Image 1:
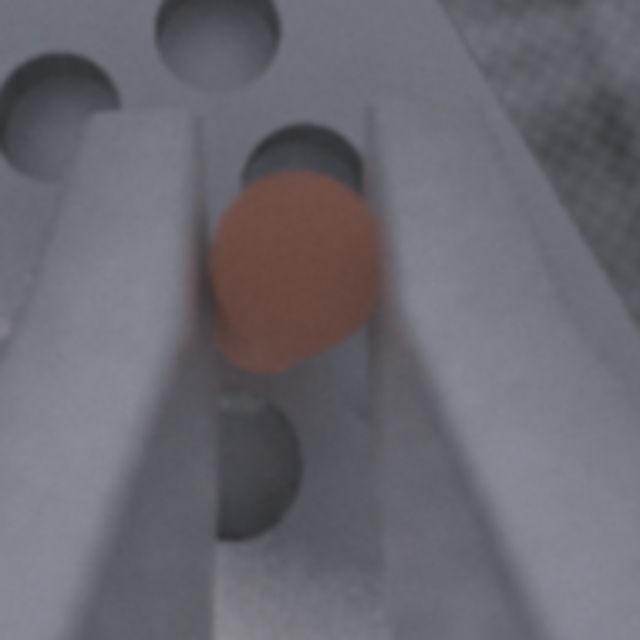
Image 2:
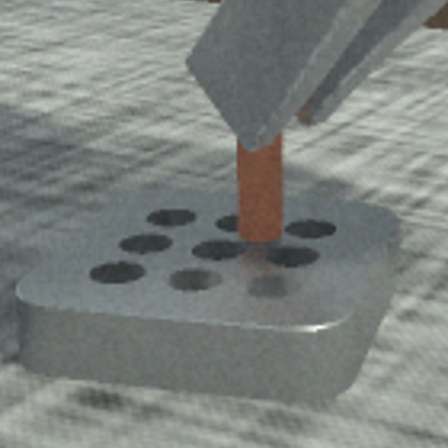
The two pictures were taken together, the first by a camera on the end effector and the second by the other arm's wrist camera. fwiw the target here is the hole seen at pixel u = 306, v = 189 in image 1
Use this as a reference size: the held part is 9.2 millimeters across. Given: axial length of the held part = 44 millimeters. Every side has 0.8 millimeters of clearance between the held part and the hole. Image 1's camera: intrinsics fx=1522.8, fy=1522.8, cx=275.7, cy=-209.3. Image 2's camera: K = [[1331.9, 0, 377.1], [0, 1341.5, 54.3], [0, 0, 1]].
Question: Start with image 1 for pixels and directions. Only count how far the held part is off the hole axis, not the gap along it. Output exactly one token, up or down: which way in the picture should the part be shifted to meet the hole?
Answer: up
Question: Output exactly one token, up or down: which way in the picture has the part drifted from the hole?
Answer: down
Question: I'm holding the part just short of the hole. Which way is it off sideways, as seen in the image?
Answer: Left.
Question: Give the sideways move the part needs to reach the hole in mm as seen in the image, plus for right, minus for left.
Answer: +3 mm
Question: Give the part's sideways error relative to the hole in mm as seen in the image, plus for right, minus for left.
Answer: -3 mm
